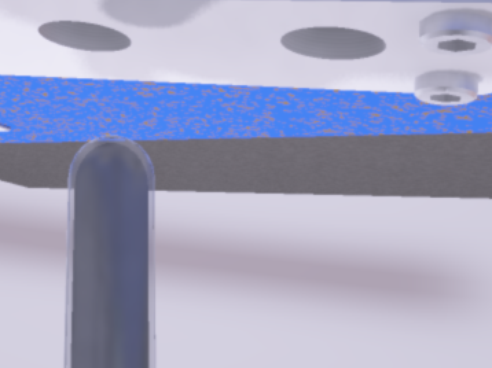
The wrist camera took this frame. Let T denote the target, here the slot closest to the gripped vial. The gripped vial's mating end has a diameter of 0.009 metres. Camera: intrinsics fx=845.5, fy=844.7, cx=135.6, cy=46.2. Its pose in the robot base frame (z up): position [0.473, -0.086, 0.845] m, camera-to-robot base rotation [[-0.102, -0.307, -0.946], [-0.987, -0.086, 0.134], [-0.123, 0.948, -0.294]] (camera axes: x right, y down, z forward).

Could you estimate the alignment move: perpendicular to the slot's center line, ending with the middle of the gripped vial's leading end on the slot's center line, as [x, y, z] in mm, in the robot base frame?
[-0.4, 4.6, 0.0]
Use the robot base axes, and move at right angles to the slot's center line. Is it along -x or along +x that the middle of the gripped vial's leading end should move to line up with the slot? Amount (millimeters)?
0 mm
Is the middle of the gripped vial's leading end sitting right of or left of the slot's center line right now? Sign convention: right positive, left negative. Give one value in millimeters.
4
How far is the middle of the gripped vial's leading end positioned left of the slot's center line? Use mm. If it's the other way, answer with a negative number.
-4
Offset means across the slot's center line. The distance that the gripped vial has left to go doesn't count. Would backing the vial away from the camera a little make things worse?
No
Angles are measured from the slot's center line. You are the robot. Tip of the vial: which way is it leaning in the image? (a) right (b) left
b
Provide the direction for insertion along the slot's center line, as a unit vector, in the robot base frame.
[0.00, 0.00, -1.00]
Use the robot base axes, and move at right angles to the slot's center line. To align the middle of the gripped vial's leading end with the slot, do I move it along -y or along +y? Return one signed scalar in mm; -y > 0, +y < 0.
-5
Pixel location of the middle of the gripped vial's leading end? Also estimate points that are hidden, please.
(111,136)
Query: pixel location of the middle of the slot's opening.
(84,37)
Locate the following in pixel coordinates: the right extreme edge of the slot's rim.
(131,43)
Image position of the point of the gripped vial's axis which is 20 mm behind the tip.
(110,336)
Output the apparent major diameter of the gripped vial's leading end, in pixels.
17 px
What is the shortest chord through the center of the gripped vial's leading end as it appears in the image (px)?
3 px
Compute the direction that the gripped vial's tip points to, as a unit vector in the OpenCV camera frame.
[0.00, -0.95, 0.31]
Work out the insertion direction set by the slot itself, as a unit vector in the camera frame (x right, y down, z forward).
[0.12, -0.95, 0.29]
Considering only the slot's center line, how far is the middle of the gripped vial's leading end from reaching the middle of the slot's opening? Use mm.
11 mm
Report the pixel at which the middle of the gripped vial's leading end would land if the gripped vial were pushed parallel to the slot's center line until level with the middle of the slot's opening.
(124,39)
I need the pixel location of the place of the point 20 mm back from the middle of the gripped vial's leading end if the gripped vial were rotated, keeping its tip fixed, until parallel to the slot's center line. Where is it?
(85,335)
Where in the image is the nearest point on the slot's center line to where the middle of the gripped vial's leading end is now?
(70,133)
